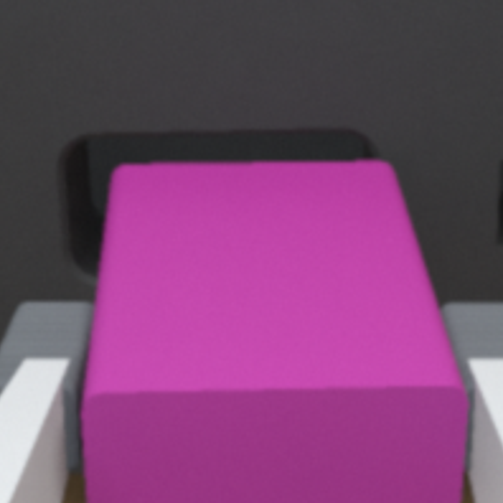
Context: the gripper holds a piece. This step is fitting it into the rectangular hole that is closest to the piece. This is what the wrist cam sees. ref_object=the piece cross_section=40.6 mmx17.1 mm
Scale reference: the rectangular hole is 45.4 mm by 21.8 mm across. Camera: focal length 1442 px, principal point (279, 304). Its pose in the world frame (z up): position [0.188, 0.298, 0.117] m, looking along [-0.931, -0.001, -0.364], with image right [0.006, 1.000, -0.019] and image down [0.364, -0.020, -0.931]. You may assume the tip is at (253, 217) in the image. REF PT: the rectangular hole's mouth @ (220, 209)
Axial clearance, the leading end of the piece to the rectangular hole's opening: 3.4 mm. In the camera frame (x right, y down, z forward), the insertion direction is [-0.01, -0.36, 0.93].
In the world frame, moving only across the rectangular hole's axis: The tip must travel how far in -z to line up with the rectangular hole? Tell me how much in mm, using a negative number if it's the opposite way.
-0.3
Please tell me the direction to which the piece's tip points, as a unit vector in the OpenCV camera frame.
[-0.05, -0.46, 0.88]
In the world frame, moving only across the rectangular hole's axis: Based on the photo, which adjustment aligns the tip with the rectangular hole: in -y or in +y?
-y
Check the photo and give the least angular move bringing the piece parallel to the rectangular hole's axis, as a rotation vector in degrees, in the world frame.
[0, -6, -3]
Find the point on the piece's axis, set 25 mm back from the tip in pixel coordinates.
(261, 296)
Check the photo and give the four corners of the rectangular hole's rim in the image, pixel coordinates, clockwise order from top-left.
(61, 140), (374, 134), (373, 275), (71, 281)
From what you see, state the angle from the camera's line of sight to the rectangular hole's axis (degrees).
18
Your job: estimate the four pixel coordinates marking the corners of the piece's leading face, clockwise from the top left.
(110, 164), (395, 161), (390, 268), (115, 272)
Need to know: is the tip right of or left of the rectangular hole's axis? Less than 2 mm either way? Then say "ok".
Right
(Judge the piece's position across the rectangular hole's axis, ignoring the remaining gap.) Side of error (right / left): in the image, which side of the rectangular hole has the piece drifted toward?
Right
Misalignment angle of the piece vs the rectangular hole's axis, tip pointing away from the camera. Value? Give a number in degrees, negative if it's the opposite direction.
-6
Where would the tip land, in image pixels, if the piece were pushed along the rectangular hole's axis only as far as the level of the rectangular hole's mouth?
(254, 210)
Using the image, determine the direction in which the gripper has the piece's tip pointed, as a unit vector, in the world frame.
[-0.99, -0.05, 0.11]
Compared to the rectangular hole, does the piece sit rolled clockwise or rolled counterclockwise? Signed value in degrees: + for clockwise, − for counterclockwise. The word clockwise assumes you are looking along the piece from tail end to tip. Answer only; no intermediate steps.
1
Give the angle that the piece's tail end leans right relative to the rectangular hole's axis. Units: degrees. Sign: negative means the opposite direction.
3
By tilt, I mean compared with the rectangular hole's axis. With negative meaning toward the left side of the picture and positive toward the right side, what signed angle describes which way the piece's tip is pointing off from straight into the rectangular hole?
-3°
